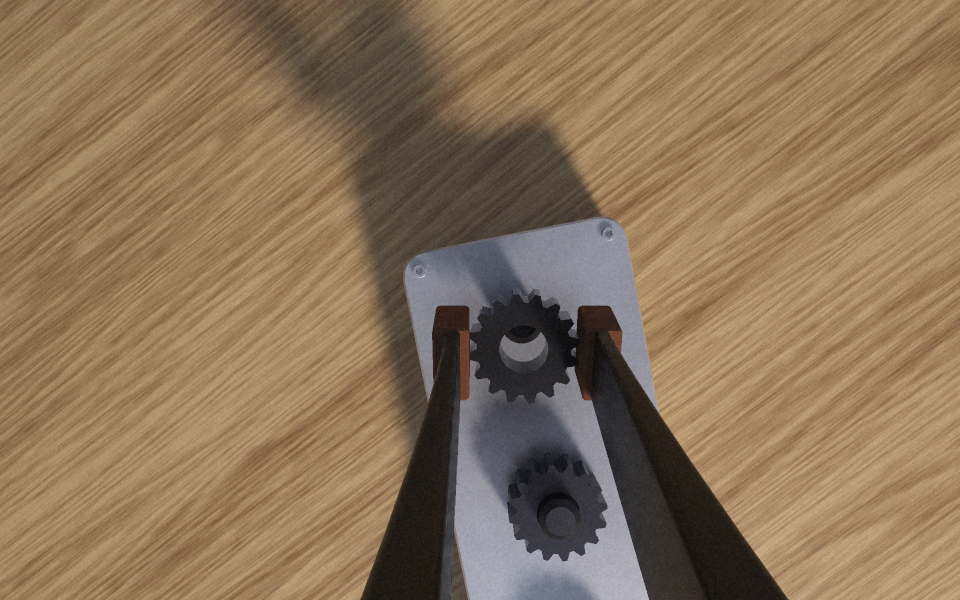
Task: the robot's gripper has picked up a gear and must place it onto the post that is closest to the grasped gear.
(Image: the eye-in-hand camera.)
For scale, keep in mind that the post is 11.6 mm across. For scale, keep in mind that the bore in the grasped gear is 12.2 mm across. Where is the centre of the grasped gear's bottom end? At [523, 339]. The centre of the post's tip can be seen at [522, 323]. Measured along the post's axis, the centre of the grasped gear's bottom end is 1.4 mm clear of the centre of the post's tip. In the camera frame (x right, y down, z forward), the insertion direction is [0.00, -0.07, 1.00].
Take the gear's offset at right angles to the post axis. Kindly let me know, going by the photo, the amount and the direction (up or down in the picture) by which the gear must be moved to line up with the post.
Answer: Up, 4.2 mm
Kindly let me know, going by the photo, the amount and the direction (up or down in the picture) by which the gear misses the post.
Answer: Down, 4.2 mm
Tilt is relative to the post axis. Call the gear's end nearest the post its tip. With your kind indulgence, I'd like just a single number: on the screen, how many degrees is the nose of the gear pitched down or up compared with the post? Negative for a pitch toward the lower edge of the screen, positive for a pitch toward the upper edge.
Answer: +4.5°
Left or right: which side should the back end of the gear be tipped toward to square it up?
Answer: Right
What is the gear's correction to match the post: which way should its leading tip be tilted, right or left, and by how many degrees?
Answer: Left, 2.6 degrees
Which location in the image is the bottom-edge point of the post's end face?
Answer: [522, 338]
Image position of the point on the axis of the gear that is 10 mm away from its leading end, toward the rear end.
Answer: [523, 347]
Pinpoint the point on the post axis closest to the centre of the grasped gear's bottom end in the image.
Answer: [522, 323]
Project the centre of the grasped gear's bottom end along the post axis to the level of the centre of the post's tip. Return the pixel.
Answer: [522, 338]
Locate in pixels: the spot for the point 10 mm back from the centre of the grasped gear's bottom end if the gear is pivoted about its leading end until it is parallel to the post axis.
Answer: [525, 344]
